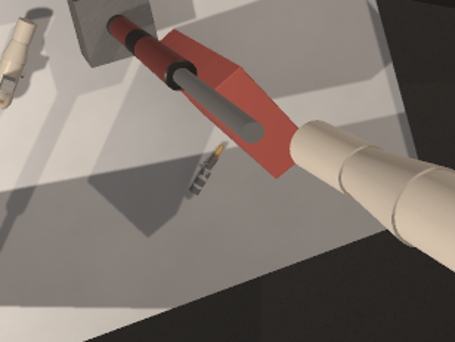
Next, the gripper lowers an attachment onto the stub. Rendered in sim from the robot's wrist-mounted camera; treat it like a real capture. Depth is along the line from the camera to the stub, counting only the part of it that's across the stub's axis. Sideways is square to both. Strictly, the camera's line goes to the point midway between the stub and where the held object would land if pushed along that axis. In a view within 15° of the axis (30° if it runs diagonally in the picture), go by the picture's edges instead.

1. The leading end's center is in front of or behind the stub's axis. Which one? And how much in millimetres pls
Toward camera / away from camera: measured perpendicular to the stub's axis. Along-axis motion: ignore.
3.3 mm behind
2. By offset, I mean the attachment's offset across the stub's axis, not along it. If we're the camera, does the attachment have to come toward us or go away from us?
toward us
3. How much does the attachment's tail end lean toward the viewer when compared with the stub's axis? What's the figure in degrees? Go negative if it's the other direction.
-4.7
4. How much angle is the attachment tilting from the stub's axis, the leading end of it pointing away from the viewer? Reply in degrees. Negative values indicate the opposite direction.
-4.7
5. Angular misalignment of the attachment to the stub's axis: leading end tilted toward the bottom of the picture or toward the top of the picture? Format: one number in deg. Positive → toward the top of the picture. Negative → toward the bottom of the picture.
-5.9
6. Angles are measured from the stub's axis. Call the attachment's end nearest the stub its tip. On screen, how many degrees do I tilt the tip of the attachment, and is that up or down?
5.9°, up
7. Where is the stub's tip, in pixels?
(252, 132)
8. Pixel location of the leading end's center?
(311, 143)
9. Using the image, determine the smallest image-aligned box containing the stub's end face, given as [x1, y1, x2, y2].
[241, 121, 264, 143]
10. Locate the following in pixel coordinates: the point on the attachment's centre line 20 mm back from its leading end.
(384, 183)
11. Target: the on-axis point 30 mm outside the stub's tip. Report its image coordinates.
(325, 190)
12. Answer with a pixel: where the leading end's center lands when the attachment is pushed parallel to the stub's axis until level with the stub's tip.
(276, 119)
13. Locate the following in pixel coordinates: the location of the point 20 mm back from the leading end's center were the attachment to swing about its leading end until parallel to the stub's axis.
(374, 186)
